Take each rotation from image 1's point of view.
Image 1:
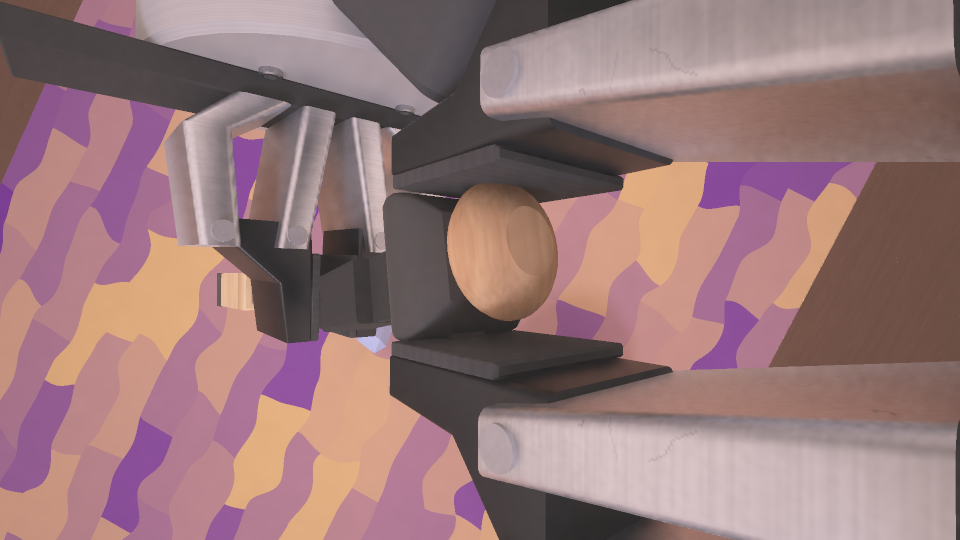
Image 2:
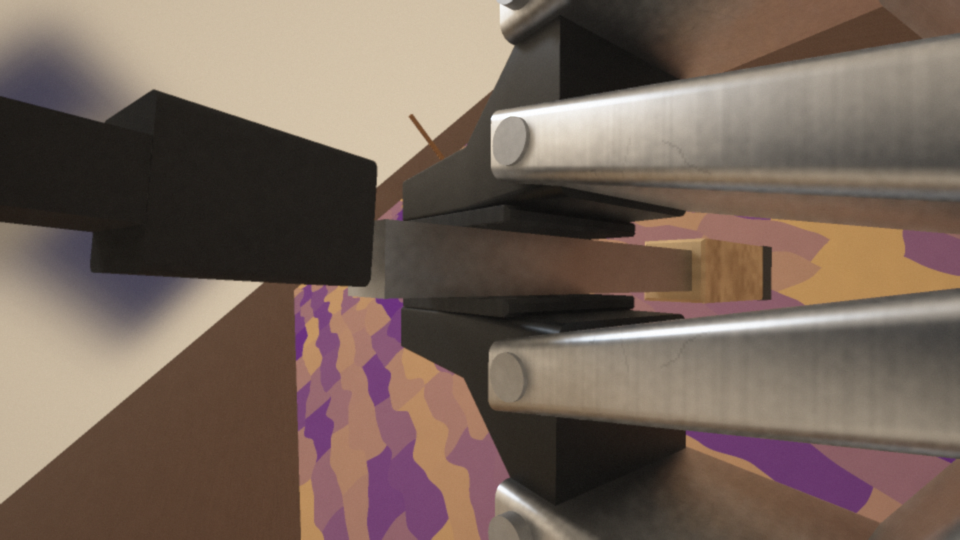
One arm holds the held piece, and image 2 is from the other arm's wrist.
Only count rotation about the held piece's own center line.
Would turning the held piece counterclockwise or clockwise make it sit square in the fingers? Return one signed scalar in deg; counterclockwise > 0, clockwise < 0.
0
